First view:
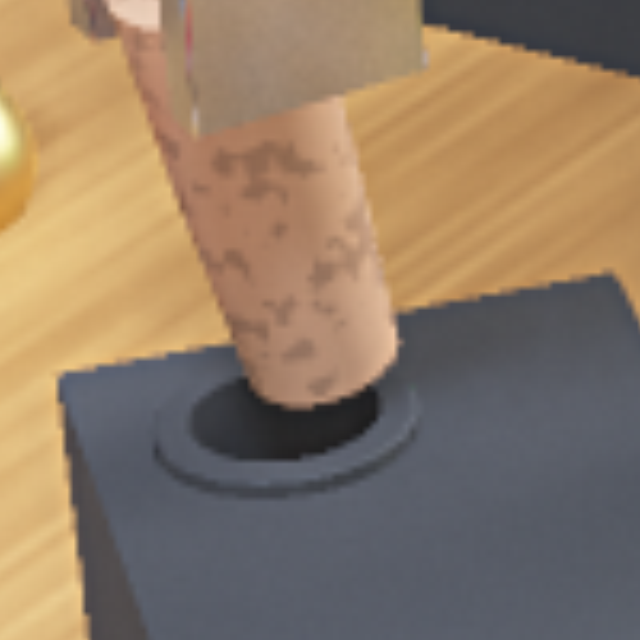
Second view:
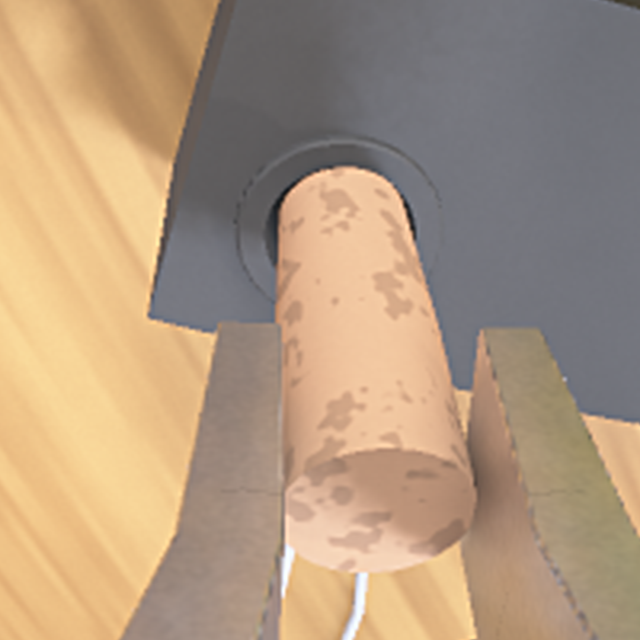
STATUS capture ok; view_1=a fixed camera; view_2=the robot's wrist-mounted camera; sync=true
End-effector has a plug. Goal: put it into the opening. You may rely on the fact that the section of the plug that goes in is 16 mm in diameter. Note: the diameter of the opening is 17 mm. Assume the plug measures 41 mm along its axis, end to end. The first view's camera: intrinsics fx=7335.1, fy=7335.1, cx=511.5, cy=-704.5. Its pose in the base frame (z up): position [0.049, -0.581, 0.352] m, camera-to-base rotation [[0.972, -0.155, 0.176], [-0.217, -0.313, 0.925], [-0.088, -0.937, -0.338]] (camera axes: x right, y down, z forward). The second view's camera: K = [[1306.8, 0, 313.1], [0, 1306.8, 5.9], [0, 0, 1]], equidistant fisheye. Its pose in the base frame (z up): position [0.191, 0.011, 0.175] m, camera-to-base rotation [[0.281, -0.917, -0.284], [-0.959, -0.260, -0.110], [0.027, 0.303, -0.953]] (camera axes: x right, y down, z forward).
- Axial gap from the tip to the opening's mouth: 4.1 mm
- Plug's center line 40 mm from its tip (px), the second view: (376,505)
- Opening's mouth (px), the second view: (340,236)
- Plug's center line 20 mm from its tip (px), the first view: (265,171)
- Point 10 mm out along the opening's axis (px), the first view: (273,312)
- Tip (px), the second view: (341,218)
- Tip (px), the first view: (323,357)
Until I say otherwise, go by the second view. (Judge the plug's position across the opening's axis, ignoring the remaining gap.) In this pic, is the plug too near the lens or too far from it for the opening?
Too near
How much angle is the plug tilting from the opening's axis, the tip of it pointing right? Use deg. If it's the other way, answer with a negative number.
-1
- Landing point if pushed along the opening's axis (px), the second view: (340,201)
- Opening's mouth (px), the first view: (284,414)
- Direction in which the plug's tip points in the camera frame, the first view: [0.24, 0.87, 0.44]
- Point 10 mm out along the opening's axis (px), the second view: (344,279)
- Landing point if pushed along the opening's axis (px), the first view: (328,399)
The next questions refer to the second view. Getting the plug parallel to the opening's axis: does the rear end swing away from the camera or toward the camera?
Toward
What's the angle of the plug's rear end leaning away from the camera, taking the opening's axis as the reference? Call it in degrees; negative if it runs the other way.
11
